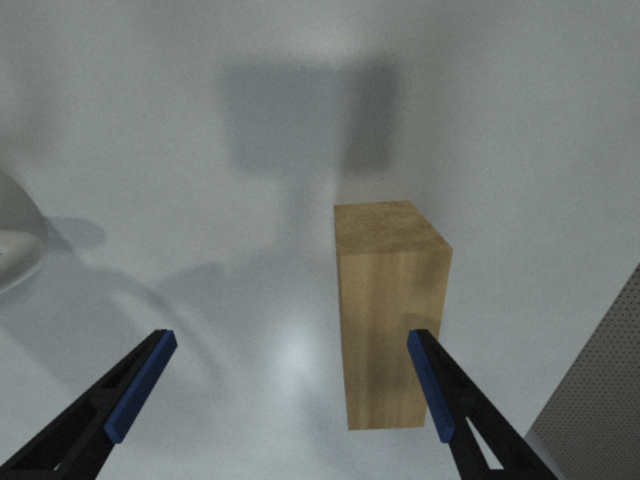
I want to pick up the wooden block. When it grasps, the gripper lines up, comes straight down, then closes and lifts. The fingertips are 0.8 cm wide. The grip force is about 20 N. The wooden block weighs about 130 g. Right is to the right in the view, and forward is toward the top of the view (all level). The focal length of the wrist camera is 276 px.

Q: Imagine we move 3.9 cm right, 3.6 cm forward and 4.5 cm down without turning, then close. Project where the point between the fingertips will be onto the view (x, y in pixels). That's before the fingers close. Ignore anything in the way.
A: (385, 201)

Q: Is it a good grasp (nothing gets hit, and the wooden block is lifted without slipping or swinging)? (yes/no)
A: no
